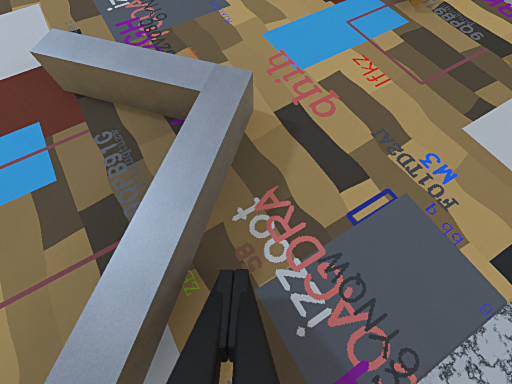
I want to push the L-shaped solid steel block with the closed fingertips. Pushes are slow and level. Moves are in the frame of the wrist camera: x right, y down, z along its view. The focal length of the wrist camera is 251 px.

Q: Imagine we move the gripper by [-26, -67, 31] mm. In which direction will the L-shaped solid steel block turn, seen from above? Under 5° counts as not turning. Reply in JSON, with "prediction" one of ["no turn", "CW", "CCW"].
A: {"prediction": "no turn"}
